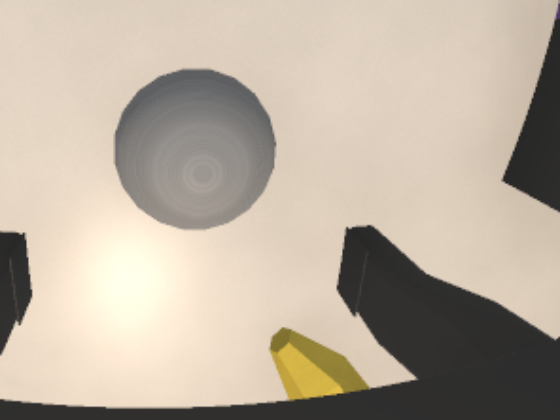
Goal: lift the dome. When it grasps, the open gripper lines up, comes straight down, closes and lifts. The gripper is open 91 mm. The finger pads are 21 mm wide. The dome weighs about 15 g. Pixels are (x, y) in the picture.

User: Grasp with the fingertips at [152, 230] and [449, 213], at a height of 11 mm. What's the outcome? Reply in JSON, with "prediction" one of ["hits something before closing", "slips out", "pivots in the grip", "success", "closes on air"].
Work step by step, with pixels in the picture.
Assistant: Way in: a finger hits the dome at [151, 202].
Answer: {"prediction": "hits something before closing"}
